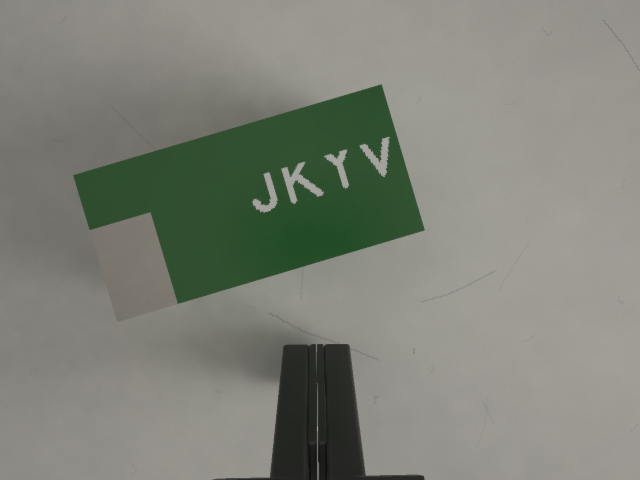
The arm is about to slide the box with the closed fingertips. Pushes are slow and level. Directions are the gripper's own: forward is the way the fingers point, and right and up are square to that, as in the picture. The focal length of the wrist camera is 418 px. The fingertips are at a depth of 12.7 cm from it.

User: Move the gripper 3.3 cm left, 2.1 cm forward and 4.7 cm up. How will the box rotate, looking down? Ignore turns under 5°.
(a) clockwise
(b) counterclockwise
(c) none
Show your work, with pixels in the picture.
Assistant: The push goes from (316, 366) to (205, 198).
In the picture, it goes mostly up.
The center of mass is at (260, 208). Projected to the push's height, it's at (266, 211).
The push's line passes left of the center of mass.
Pushing up, left of the center of mass, turns it clockwise.
Answer: a
